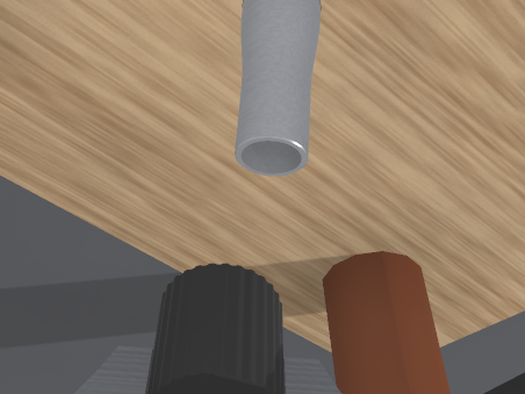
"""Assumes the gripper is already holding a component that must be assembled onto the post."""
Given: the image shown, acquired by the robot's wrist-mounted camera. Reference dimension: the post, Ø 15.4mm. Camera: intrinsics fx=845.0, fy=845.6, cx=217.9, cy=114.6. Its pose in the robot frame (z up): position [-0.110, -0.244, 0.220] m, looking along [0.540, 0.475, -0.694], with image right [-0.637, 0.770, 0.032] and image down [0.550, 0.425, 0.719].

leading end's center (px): (221, 309)
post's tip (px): (271, 157)
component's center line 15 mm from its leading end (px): (217, 372)
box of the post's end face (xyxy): [234, 137, 307, 176]
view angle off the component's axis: 45°
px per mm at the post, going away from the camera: 2.6
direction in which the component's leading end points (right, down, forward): [0.05, -0.53, 0.85]
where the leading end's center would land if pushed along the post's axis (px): (236, 153)
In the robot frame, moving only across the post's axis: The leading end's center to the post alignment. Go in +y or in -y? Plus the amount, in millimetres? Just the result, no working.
+y, 6 mm
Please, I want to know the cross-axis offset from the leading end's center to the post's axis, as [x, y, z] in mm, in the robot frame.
[-4.1, 6.0, 0.8]
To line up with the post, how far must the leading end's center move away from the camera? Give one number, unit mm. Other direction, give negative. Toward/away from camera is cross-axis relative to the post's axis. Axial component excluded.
1
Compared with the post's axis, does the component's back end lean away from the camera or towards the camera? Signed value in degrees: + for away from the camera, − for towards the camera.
-23
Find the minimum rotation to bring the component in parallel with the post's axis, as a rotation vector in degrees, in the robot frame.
[-13, 19, 3]
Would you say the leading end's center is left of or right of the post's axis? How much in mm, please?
left, 7 mm
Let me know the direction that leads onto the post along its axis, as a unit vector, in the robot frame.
[-0.20, 0.00, -0.98]
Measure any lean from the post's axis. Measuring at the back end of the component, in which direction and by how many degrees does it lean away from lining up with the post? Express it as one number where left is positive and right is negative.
-2°
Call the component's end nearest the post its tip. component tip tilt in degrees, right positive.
-2
